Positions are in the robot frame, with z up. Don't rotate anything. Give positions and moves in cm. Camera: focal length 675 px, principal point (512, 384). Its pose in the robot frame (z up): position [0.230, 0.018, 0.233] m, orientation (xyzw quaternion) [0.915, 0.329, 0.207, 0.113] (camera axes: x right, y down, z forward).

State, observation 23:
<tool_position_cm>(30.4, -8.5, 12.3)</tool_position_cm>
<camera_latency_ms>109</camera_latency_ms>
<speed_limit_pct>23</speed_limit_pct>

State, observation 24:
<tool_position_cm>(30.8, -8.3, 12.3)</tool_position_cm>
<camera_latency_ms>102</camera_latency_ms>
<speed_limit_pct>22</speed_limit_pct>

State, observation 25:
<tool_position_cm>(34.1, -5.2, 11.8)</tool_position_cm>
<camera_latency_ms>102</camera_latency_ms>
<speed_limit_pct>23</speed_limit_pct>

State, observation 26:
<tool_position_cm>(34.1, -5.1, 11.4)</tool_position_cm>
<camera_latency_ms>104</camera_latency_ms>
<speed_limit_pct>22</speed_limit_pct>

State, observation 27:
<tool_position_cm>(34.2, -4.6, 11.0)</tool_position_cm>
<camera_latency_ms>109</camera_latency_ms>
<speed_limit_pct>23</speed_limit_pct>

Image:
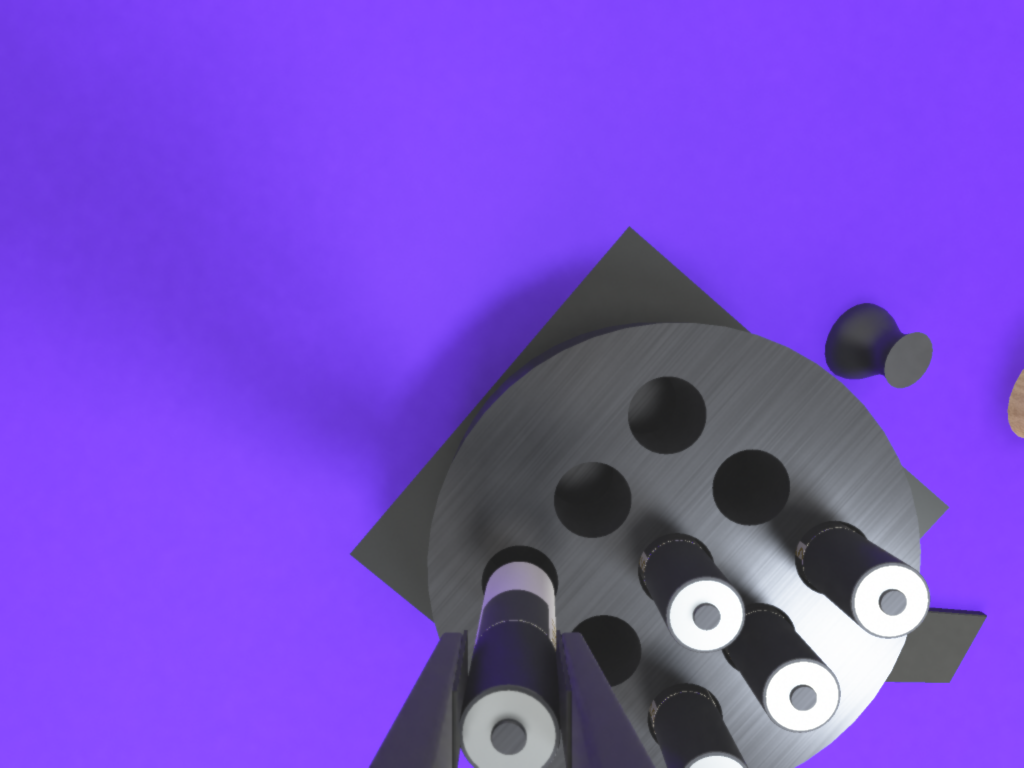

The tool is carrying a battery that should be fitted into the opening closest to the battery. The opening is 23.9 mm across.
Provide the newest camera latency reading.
109 ms

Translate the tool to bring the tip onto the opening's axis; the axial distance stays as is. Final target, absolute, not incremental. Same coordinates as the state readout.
(34.1, -4.4, 10.9)

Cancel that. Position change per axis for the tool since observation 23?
(3.8, 3.9, -1.3)

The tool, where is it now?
(34.2, -4.6, 11.0)
